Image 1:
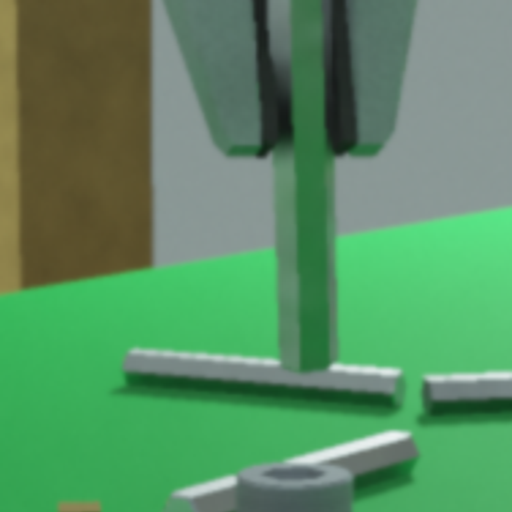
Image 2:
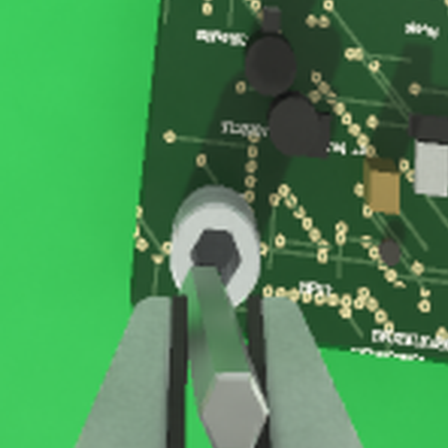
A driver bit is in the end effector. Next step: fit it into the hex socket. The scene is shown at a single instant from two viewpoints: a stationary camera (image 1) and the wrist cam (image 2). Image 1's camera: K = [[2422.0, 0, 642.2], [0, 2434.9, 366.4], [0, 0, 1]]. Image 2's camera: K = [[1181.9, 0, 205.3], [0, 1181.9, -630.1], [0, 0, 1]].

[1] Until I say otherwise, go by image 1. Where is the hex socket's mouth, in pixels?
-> (294, 473)
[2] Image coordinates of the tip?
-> (309, 366)
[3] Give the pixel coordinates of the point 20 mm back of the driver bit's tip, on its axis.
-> (304, 190)
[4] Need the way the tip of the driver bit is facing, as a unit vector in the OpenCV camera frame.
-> [-0.02, 0.96, 0.30]
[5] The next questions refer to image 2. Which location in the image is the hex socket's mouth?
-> (215, 257)
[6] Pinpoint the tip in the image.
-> (202, 293)
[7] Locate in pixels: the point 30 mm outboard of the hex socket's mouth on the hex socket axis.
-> (217, 342)
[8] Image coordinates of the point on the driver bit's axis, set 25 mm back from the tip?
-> (214, 340)
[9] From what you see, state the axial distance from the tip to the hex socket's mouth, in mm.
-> 12
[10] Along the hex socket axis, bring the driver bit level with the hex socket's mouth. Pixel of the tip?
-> (203, 262)
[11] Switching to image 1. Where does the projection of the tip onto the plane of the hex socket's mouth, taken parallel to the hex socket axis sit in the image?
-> (308, 471)
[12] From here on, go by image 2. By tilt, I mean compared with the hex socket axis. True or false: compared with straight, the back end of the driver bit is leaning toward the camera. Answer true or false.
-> true
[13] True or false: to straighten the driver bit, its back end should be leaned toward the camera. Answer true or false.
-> false
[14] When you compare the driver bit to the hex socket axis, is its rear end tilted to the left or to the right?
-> Right
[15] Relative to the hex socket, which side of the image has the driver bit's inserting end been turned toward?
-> Left
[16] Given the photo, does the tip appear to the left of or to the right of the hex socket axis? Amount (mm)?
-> 2 mm left
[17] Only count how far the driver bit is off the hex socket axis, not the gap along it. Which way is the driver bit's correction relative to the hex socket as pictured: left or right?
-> Right
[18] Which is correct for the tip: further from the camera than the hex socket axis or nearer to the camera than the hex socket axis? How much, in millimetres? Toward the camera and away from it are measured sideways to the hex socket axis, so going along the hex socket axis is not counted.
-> 1 mm further
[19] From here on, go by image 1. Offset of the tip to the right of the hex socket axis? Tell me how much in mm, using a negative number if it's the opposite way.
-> 2
